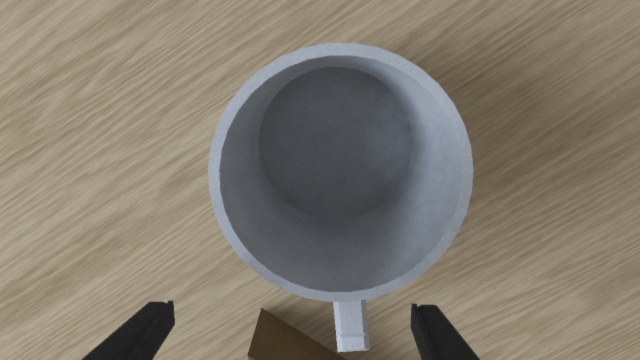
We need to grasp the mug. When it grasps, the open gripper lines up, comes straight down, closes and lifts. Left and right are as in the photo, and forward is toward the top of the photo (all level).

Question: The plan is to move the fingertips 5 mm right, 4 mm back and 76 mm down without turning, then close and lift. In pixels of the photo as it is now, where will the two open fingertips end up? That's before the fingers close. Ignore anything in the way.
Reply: [240, 239] and [390, 240]

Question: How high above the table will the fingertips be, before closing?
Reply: 20 mm

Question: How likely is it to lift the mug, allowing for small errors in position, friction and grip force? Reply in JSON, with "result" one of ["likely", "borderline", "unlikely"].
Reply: {"result": "likely"}

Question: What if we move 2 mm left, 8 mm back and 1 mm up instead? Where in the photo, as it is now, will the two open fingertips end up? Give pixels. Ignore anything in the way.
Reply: [167, 339] and [401, 342]

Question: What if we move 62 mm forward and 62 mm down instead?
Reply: [215, 96] and [389, 97]
